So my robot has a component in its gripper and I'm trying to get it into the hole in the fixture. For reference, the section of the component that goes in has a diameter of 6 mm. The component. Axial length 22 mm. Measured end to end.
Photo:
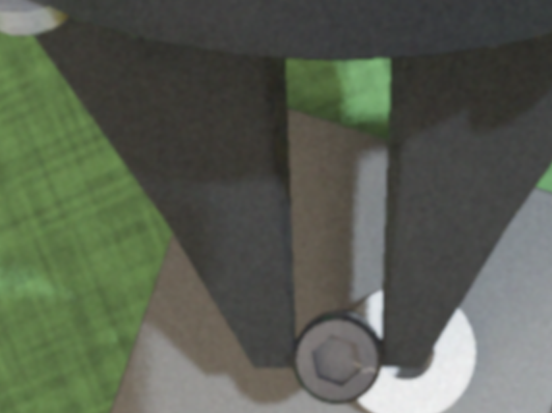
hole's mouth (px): (406, 352)
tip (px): (346, 333)
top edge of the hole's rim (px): (406, 324)
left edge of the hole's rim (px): (378, 353)
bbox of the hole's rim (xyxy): [378, 324, 435, 381]
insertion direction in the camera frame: [0.07, 0.04, 1.00]
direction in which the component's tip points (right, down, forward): [0.05, -0.25, 0.97]
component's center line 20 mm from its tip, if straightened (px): (335, 302)
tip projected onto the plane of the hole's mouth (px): (348, 338)
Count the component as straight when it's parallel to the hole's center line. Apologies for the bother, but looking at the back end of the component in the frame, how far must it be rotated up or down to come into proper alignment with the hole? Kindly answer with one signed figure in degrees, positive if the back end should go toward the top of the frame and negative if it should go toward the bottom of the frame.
+16°
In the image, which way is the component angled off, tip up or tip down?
Tip up
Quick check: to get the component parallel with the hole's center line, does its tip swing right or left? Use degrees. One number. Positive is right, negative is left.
+1
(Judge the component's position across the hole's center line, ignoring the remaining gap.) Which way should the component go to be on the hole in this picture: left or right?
right
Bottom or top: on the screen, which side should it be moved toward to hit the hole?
bottom
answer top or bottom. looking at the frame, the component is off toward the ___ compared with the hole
top
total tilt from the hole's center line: 16 degrees
